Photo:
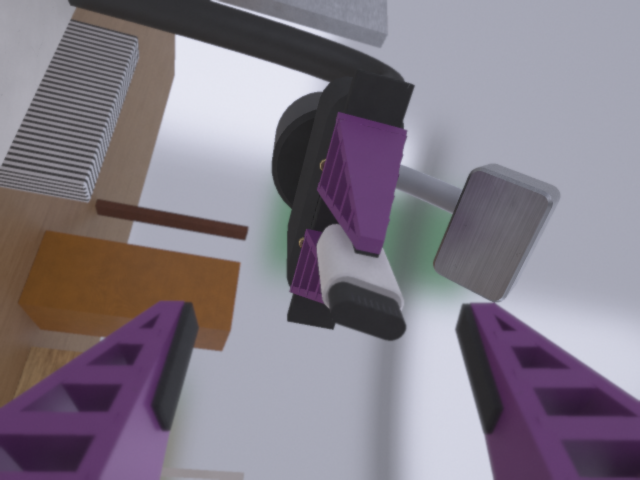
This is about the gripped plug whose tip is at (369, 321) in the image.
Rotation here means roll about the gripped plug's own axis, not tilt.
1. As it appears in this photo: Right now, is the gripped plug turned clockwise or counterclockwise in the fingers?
clockwise
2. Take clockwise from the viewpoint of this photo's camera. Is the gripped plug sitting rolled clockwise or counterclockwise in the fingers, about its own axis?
clockwise
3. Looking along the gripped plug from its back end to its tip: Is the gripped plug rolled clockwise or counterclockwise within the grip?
counterclockwise
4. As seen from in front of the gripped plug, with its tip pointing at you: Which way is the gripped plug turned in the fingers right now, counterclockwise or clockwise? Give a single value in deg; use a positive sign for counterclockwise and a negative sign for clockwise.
-9
